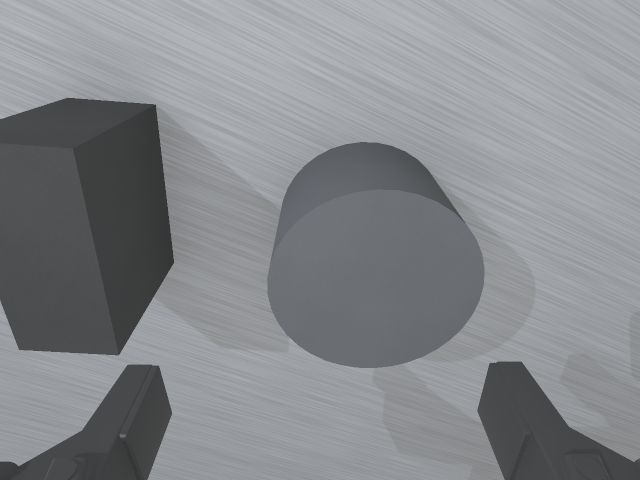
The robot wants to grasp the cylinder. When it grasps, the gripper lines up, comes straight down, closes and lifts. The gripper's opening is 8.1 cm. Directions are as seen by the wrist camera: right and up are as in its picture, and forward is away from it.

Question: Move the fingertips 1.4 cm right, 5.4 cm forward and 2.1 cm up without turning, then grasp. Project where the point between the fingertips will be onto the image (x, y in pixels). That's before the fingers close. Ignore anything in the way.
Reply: (359, 283)

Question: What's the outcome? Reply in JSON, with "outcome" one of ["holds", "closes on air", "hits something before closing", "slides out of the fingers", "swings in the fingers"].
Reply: {"outcome": "holds"}

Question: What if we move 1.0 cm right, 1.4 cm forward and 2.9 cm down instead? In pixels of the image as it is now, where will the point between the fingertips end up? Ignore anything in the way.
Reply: (357, 472)

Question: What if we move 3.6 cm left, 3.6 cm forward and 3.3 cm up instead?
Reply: (219, 254)

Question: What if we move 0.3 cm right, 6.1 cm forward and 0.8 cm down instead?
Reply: (330, 353)

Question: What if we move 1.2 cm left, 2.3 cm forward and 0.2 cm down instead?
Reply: (283, 367)
